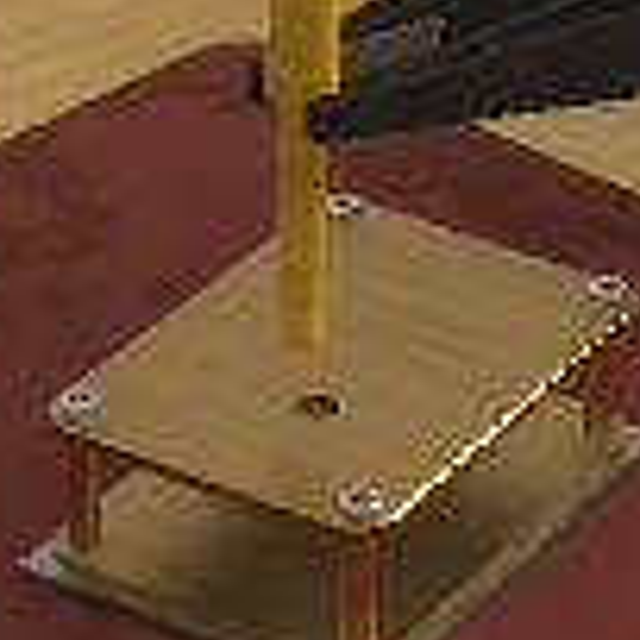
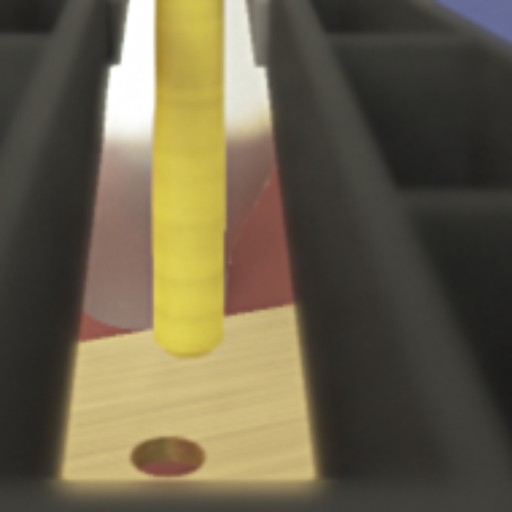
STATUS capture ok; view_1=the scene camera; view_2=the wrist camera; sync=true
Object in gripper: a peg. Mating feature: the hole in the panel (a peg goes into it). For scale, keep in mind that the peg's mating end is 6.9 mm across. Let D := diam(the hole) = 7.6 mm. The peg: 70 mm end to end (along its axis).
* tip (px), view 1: (300, 342)
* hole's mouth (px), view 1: (315, 406)
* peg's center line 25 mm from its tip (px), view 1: (301, 193)
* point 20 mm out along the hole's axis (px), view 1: (317, 291)
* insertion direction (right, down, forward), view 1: [-0.03, 0.75, 0.67]
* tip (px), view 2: (188, 348)
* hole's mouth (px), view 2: (168, 456)
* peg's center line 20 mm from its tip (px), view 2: (188, 155)
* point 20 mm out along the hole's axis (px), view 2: (168, 267)
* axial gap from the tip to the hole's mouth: 11 mm
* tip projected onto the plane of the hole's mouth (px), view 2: (188, 448)
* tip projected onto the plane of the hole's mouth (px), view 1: (299, 404)

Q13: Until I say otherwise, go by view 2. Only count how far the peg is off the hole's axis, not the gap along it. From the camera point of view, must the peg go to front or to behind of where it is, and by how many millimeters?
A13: To front, 2 mm

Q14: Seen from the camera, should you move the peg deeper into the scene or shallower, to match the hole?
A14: Shallower

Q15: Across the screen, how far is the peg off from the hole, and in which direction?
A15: 2 mm to the right

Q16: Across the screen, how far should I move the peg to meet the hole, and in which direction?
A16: 2 mm to the left
